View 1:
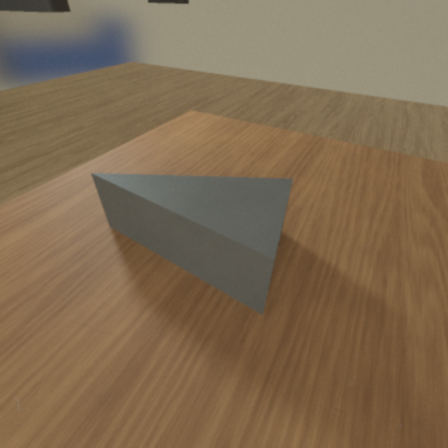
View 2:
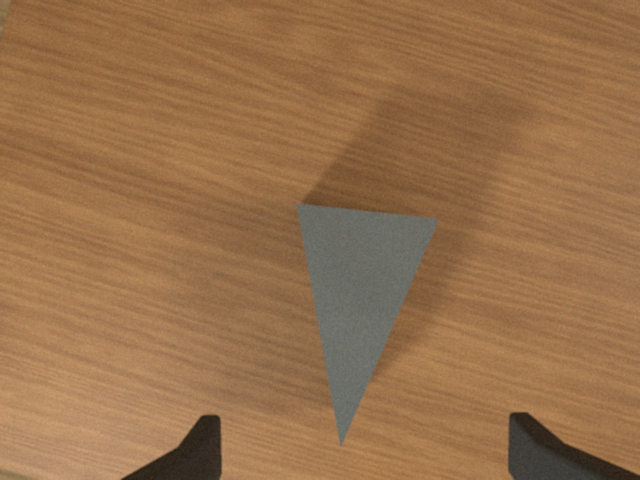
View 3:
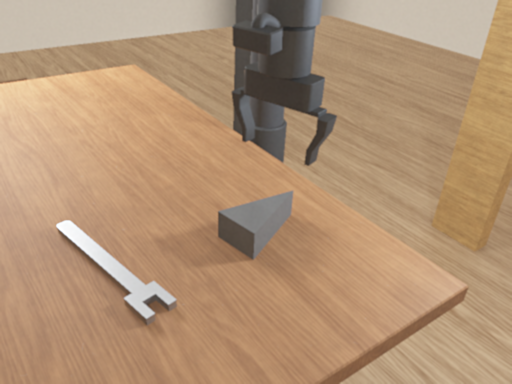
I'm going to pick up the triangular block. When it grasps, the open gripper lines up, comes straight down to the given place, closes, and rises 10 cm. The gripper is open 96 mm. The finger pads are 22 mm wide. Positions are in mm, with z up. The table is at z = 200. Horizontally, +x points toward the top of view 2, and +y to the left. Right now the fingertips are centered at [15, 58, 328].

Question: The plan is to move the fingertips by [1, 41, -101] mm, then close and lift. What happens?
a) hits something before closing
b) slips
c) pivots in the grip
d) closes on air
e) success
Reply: a
